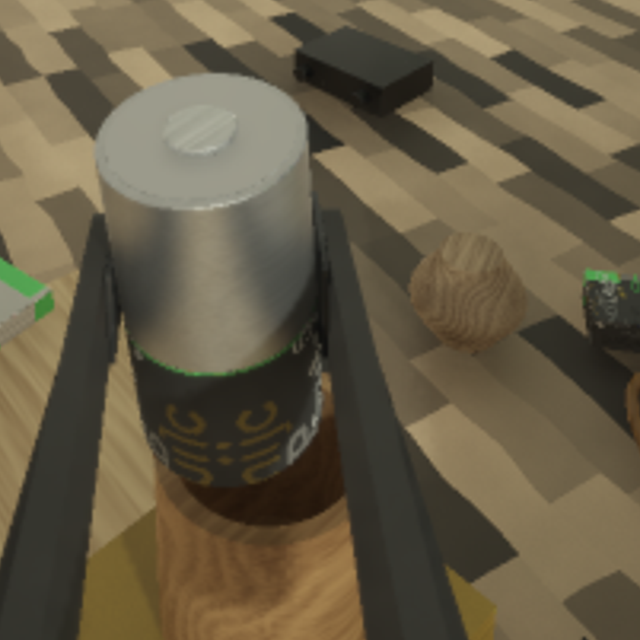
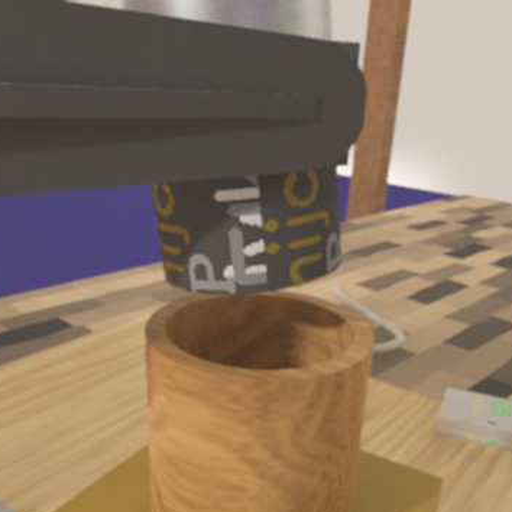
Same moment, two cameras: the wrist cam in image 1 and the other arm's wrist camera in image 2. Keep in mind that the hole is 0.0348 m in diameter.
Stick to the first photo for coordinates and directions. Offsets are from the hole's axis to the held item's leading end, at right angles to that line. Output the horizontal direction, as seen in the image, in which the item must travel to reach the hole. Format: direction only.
right
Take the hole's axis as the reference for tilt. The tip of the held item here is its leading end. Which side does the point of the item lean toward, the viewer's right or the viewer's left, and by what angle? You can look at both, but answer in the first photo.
The viewer's right, 4°
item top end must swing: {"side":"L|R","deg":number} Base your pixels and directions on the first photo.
{"side":"R","deg":4}
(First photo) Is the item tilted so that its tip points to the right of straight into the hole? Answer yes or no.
yes
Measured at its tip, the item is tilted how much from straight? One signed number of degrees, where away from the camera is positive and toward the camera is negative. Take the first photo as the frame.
+7°
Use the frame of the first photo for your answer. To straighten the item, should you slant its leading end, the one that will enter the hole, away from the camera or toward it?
toward
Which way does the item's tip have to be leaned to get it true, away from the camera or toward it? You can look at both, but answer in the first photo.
Toward
